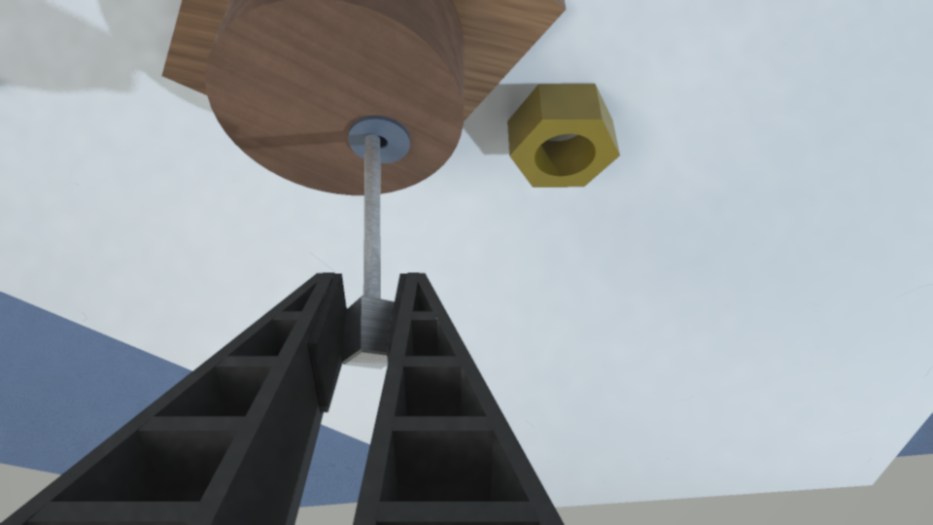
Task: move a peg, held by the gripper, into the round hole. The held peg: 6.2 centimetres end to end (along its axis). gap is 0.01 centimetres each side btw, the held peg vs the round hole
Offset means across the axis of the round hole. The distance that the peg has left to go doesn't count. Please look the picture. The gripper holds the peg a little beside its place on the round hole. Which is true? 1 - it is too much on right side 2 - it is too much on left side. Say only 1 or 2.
2

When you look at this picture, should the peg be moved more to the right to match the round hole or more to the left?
right

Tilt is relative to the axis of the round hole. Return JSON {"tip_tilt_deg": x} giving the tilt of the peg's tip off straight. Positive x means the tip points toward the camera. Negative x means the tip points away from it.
{"tip_tilt_deg": 3.4}

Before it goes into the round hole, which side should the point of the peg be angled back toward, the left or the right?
It should be angled back toward the right.

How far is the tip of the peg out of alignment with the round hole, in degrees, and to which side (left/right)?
5.4 degrees, left

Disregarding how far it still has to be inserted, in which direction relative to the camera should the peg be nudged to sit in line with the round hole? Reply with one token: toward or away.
away

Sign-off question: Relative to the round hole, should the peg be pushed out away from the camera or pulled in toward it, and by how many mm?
Out away from the camera, 0.9 mm

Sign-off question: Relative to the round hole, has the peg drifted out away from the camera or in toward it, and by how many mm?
In toward the camera, 0.9 mm
